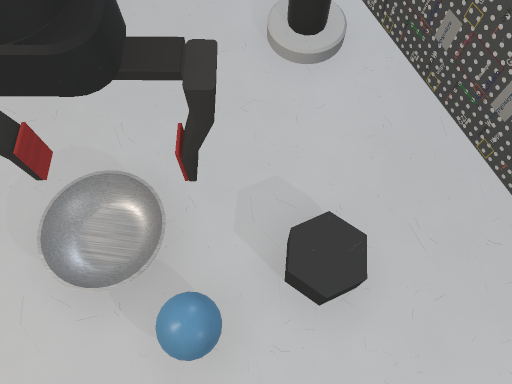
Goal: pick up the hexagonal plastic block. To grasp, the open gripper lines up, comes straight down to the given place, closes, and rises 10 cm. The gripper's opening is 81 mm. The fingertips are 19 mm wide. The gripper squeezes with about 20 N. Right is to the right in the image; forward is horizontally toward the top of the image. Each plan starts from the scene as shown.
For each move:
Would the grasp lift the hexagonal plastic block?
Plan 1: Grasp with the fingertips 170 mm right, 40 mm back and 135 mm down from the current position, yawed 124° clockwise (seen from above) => No
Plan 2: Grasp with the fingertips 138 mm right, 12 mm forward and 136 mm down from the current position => No
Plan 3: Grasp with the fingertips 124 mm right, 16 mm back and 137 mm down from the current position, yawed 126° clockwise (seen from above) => Yes
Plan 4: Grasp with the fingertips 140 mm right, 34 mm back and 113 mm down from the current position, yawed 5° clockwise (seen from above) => Yes
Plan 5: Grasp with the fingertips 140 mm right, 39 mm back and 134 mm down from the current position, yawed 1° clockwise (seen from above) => Yes
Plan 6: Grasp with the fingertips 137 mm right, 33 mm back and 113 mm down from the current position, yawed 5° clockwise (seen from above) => Yes
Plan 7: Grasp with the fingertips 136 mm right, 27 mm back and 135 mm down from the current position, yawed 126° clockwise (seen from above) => Yes
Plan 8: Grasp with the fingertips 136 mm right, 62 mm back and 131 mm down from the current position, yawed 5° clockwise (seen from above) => No
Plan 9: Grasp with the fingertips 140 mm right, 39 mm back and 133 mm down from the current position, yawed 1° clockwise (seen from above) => Yes
